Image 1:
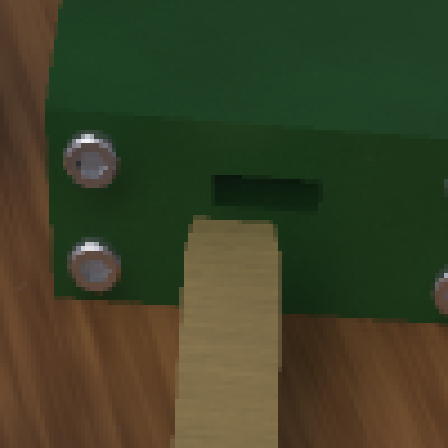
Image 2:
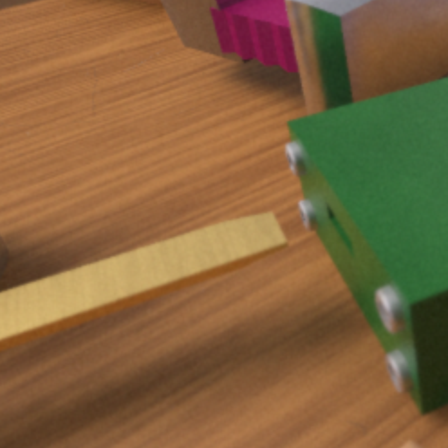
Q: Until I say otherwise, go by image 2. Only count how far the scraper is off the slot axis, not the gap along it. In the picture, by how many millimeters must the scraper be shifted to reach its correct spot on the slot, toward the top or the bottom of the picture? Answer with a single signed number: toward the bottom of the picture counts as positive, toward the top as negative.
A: +3.4 mm
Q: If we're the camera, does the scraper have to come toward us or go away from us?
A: toward us
